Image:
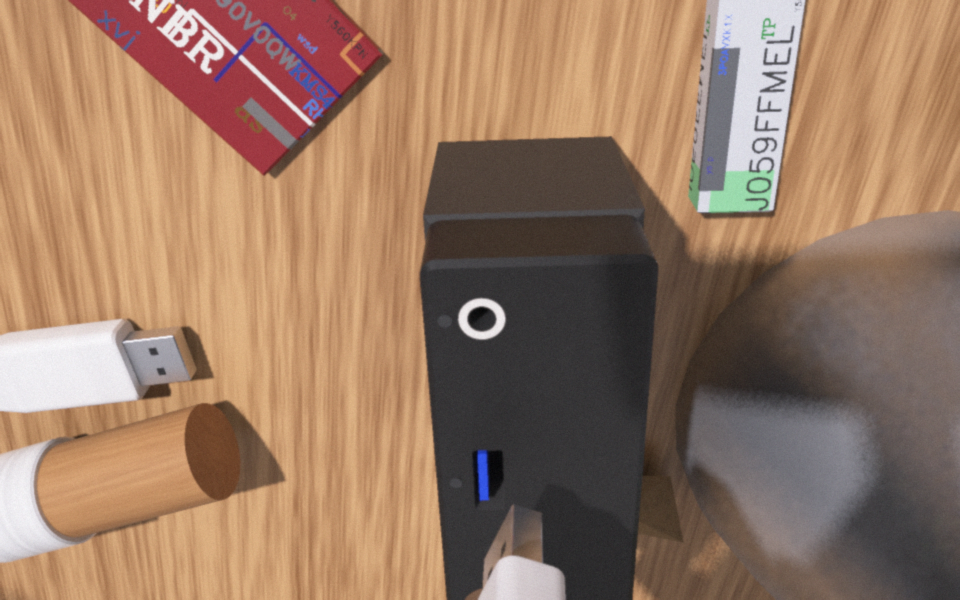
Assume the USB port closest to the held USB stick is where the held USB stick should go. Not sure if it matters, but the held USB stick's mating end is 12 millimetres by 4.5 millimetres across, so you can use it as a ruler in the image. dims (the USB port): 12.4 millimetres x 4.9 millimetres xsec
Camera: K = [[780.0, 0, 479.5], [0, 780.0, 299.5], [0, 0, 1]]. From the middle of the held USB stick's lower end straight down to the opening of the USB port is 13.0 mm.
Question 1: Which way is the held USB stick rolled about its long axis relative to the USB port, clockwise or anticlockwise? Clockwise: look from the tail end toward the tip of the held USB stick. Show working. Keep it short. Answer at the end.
Across its tip, its midline runs from x=498, y=531 to x=527, y=540
Matched to the USB port, that would run from x=497, y=535 to x=528, y=536
So it's rolled about 22° clockwise
Final answer: Clockwise

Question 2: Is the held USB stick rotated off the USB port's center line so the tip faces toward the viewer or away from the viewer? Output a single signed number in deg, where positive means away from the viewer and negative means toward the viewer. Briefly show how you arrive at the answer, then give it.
If it were straight, the held USB stick would be seen about 45° from end-on
It's seen about 46° from end-on
Its tail end leans 46 - 45 = 1° away from the viewer, so its tip points toward the viewer
Final answer: -1

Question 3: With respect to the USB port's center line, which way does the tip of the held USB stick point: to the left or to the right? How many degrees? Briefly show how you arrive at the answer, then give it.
Tip at x=512, y=536
10 mm back along its center line: x=511, y=591
If it were straight, that would be at x=514, y=591
The difference has a component of 2.9 px to the left
At about 7.5 px/mm, that's 2.9 / 7.5 = 0.4 mm
Its tail end leans asin(0.4 / 10) = 2° that way, so its tip points to the right
Final answer: Right, 2°

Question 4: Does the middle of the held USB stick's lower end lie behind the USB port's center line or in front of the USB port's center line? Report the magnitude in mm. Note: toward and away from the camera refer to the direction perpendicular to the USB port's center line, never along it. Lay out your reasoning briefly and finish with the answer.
Tip at x=512, y=536, USB port at x=488, y=480
Gap along the axis ≈ 13.0 mm
Pushed straight in, it lands at x=510, y=475
Its miss has a component of 5.1 px toward the viewer
Scale that way ≈ 4.83 px/mm
Offset = 5.1 / 4.83 = 1.1 mm
Final answer: In front, 1.1 mm

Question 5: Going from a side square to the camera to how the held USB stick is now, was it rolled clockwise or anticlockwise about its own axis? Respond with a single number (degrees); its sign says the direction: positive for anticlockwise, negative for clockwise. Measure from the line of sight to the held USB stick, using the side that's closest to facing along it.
-20

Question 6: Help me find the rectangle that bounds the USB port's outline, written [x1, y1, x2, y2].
[471, 450, 504, 510]

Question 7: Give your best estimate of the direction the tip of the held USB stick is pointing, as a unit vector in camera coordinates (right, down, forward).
[0.05, -0.48, 0.88]

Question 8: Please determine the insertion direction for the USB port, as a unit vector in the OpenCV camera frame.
[0.02, -0.48, 0.88]

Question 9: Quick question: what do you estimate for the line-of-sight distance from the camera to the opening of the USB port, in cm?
12.8 cm
